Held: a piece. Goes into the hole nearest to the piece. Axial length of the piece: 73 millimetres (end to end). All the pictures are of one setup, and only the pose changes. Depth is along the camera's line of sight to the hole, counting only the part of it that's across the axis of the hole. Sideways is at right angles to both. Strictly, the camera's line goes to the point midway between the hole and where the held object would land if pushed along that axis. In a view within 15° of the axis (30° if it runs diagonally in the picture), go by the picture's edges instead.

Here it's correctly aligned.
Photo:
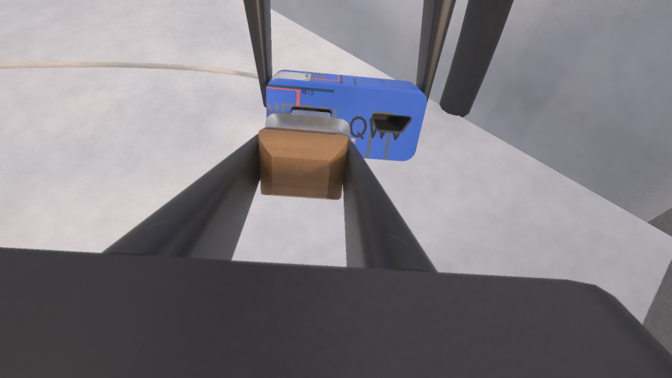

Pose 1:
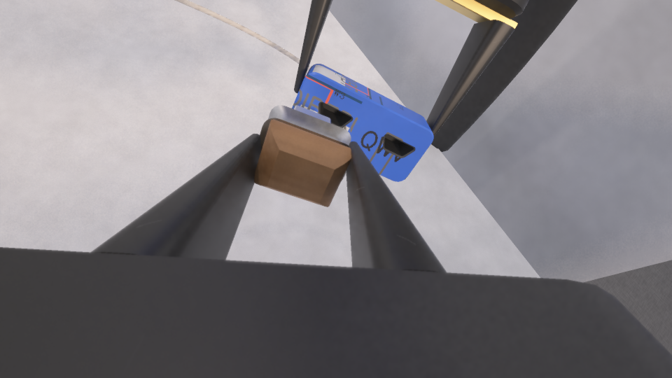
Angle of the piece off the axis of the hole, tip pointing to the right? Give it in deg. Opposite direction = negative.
-3
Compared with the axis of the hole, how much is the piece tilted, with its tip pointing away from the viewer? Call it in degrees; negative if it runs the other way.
3
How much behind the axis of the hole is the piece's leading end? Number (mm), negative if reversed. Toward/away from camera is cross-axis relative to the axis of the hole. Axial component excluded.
-3
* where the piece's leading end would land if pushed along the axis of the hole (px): (314, 107)
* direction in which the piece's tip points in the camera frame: [-0.01, -0.51, 0.86]
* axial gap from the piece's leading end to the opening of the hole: 19 mm

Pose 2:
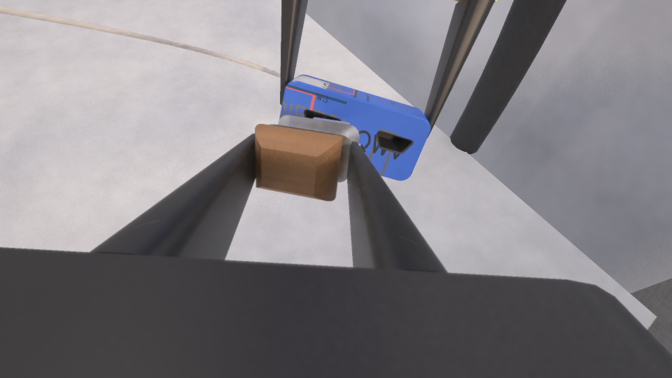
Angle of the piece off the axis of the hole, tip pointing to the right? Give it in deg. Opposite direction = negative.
8
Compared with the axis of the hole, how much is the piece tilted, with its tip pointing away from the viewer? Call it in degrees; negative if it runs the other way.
0
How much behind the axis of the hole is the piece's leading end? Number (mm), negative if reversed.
-4
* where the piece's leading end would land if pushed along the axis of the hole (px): (333, 120)
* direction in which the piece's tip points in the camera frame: [0.21, -0.41, 0.89]
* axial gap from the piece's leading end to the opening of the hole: 13 mm

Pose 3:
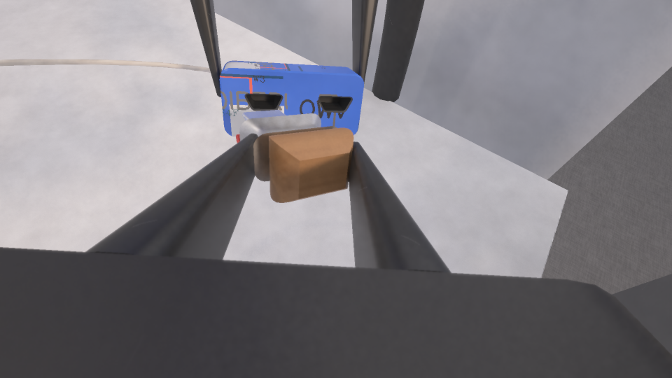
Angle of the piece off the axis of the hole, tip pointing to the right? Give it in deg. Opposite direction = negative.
-18
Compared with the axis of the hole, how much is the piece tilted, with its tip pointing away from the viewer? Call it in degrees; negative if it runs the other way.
-1
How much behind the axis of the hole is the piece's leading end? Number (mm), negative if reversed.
0
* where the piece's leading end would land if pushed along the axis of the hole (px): (260, 102)
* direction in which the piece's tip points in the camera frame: [-0.51, -0.47, 0.72]
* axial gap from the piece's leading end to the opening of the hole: 33 mm

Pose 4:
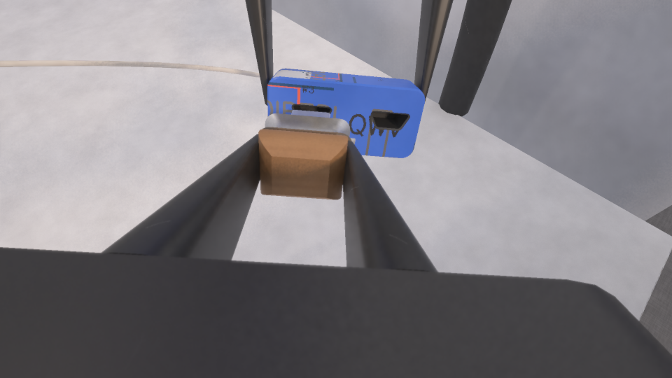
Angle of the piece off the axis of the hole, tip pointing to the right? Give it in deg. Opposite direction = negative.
0
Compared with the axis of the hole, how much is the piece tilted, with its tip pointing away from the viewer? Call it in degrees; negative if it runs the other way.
0
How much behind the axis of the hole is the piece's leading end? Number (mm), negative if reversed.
0
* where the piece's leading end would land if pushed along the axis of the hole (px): (311, 114)
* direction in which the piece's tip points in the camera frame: [-0.01, -0.51, 0.86]
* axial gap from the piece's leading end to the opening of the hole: 6 mm

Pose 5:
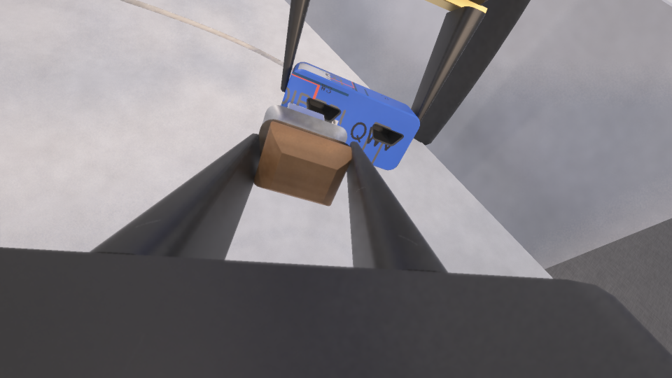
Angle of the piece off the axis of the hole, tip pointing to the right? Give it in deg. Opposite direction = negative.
-2
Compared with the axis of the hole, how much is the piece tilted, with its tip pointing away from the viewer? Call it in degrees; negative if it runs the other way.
-1
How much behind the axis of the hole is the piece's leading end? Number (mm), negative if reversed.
-5
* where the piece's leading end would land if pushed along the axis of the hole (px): (306, 102)
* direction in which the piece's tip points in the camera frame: [-0.08, -0.53, 0.84]
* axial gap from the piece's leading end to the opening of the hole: 25 mm

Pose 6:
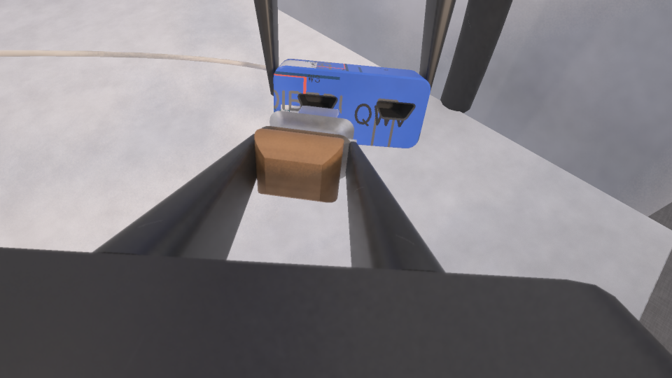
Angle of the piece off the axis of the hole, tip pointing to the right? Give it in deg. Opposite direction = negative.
6
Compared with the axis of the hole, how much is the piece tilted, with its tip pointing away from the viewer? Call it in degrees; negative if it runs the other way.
-3
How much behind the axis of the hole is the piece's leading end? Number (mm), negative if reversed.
3
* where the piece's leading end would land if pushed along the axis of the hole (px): (320, 109)
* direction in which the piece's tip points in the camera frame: [0.10, -0.54, 0.83]
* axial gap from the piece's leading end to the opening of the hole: 10 mm

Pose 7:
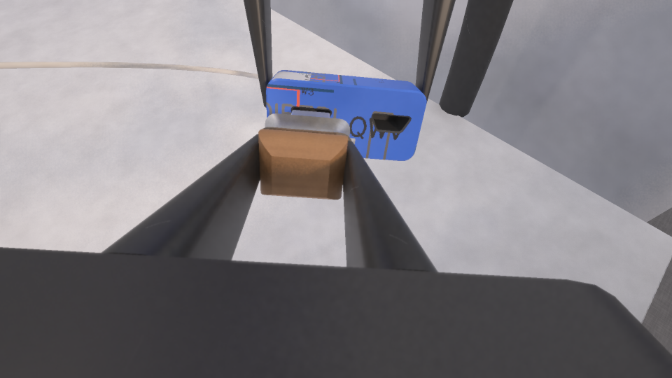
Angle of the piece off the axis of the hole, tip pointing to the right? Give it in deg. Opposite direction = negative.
0
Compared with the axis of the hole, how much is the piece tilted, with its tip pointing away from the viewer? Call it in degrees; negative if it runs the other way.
0
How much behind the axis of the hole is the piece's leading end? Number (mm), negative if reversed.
0
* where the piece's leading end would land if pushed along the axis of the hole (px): (311, 116)
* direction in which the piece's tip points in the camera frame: [-0.01, -0.51, 0.86]
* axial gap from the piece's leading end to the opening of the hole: 3 mm
